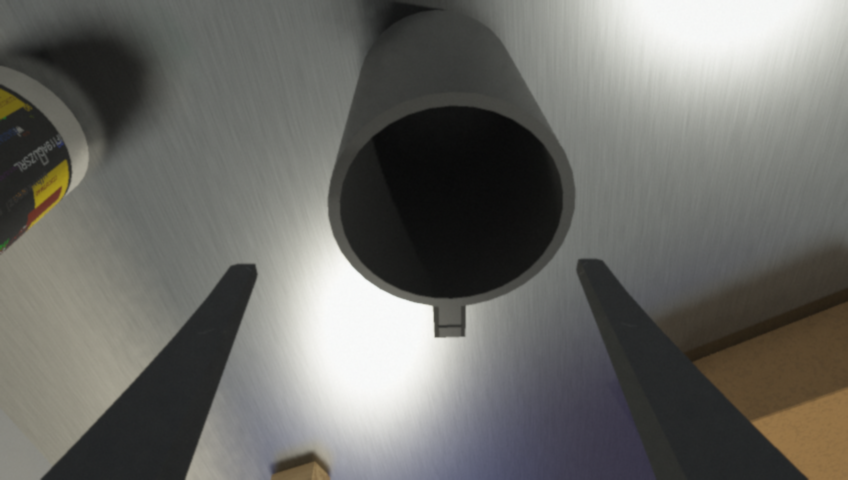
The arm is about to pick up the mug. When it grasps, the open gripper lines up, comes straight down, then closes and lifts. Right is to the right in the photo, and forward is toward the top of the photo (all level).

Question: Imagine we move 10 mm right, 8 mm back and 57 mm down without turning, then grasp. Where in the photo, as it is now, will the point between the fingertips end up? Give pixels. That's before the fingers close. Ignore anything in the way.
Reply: (446, 185)

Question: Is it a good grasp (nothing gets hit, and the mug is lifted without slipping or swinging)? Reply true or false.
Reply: true

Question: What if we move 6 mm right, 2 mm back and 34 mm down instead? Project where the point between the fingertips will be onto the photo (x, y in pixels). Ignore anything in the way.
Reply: (435, 203)

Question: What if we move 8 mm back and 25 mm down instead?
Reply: (416, 236)

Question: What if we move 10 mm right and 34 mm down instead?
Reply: (451, 197)

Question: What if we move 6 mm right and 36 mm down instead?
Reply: (435, 194)
